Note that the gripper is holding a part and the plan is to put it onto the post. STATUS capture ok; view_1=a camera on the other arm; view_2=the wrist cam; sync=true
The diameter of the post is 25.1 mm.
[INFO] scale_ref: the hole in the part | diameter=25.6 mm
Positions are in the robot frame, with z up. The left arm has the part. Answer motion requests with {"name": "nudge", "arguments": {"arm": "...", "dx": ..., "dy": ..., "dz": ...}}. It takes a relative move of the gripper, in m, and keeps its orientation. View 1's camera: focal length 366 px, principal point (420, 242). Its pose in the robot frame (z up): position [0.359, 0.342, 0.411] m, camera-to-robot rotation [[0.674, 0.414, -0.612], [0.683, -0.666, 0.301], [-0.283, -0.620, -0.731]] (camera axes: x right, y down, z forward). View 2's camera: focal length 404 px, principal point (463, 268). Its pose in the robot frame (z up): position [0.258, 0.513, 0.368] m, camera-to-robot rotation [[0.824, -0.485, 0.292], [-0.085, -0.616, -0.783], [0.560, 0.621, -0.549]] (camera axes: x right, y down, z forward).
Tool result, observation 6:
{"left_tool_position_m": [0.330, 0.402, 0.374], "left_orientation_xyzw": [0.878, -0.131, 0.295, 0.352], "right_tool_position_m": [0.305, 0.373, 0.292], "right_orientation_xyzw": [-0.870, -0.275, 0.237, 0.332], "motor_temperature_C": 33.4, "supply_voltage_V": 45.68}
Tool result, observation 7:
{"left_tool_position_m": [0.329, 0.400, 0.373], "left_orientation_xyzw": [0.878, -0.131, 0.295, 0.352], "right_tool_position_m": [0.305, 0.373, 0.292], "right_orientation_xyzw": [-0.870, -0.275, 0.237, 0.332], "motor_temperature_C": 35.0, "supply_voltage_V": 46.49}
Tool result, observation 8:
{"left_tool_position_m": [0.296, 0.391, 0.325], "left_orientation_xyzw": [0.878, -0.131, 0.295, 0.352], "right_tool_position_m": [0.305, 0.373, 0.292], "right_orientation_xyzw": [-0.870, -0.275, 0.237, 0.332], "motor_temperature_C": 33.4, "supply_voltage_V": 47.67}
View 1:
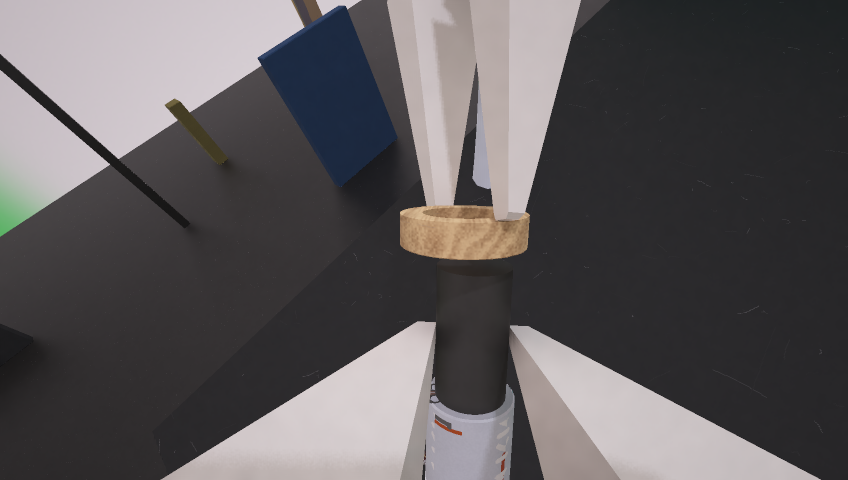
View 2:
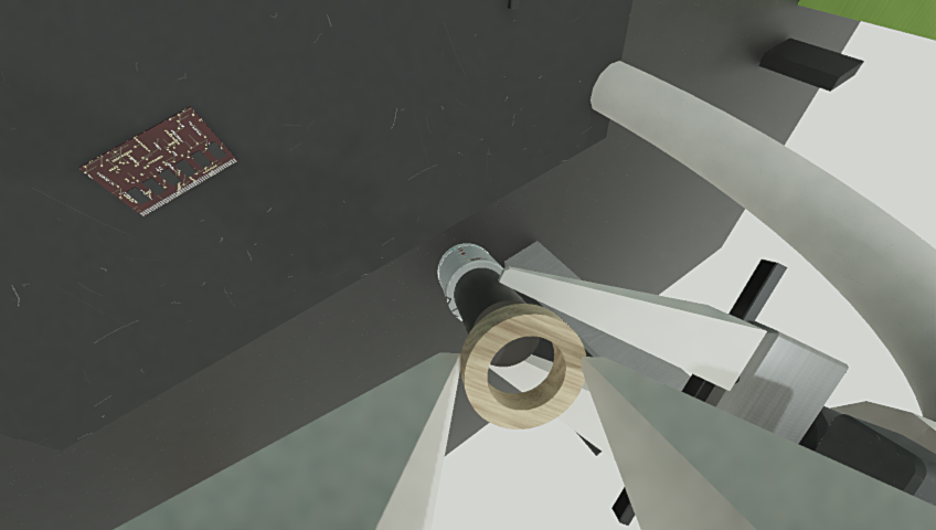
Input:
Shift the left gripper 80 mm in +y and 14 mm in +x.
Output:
{"name": "nudge", "arguments": {"arm": "left", "dx": 0.014, "dy": 0.080, "dz": 0.000}}
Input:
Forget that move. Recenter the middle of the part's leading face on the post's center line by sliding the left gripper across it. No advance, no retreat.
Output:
{"name": "nudge", "arguments": {"arm": "left", "dx": 0.001, "dy": 0.005, "dz": -0.004}}
